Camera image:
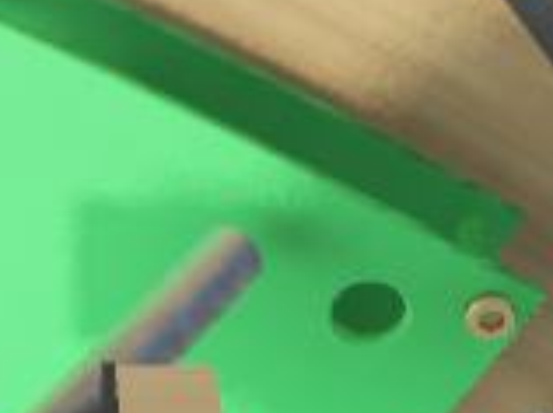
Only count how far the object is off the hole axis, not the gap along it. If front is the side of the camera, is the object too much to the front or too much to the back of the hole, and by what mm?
Too much to the front, 13.1 mm.
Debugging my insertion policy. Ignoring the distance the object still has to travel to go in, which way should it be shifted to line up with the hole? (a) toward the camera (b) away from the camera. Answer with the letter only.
b
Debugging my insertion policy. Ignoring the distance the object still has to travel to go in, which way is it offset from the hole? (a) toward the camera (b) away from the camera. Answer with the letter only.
a
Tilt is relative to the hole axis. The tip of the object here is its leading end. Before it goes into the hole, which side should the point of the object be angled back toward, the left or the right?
It should be angled back toward the left.
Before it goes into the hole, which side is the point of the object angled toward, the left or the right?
It's angled toward the right.
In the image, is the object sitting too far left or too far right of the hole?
Left
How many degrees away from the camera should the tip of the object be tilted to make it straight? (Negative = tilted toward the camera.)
10°
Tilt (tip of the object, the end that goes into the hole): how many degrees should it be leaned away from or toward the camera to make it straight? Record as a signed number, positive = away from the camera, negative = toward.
10°
